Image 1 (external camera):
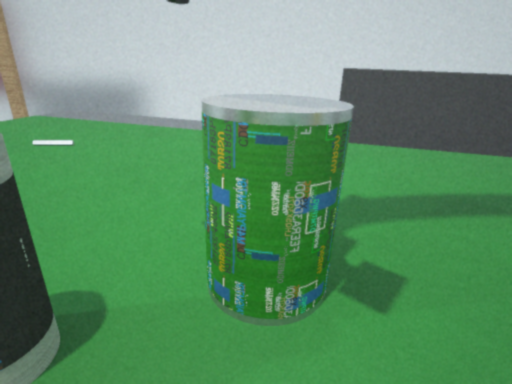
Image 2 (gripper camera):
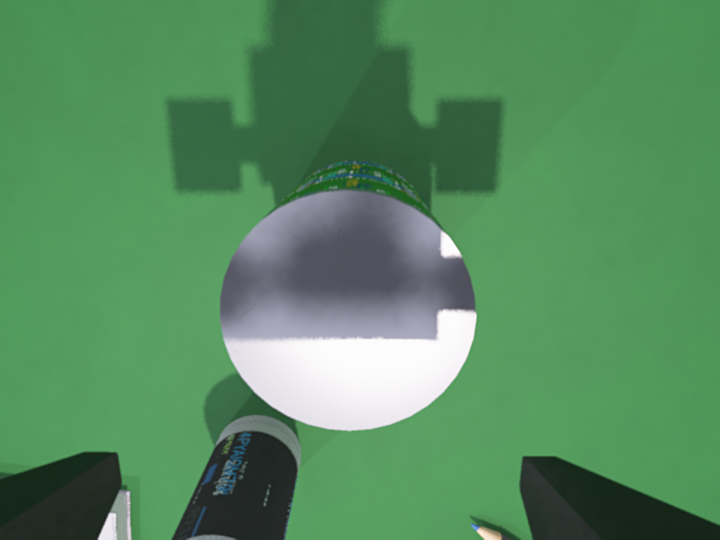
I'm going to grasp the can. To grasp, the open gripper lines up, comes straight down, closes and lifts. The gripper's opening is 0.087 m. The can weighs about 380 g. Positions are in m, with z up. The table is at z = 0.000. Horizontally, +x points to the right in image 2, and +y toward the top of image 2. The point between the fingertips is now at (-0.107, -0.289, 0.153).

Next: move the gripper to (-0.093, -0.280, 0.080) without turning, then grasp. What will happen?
A finger hits the can on the way in.
